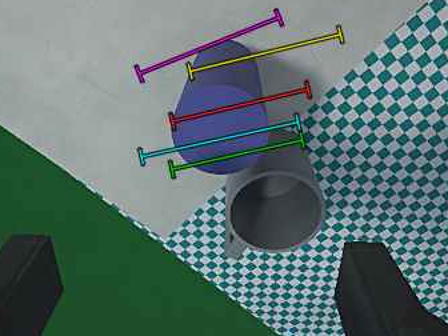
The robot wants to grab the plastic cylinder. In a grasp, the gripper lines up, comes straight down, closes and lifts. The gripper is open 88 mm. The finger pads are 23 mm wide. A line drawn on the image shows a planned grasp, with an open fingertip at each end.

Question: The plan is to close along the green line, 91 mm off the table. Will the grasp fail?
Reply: Yes.
